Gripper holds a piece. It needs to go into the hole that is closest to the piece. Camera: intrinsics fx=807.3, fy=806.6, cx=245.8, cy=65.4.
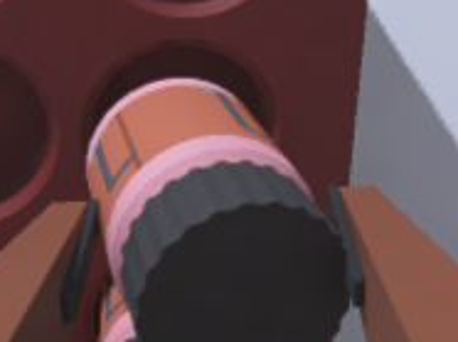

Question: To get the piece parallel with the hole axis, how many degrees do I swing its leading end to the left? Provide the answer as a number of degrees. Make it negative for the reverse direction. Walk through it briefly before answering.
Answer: Leading end at (172, 156)
30 mm back along its center line: (217, 244)
If it were straight, that would be at (185, 247)
The difference has a component of 31.9 px to the right
At about 7.11 px/mm, that's 31.9 / 7.11 = 4.5 mm
Its tail end leans asin(4.5 / 30) = 9° that way, so its leading end points to the left
=> -9
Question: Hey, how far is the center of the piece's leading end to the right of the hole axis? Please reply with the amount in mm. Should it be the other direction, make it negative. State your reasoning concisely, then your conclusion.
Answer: Leading end at (172, 156), hole at (181, 133)
Gap along the axis ≈ 9.5 mm
Pushed straight in, it lands at (169, 134)
Its miss has a component of 12.1 px to the left
Scale that way ≈ 5.38 px/mm
Offset = 12.1 / 5.38 = 2.2 mm
=> -2.2
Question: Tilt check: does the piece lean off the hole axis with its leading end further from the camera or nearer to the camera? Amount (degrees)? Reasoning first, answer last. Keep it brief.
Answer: Leading end at (172, 156)
30 mm back along its center line: (217, 244)
If it were straight, that would be at (185, 247)
The difference has a component of 3.6 px further from the camera
At about 6.14 px/mm, that's 3.6 / 6.14 = 0.6 mm
Its tail end leans asin(0.6 / 30) = 1° that way, so its leading end points nearer to the camera
=> nearer, 1 degree
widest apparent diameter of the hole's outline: 179 px
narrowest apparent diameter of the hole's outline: 162 px
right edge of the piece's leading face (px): (243, 139)
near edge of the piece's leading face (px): (161, 87)
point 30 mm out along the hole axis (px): (196, 212)
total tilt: 9 degrees
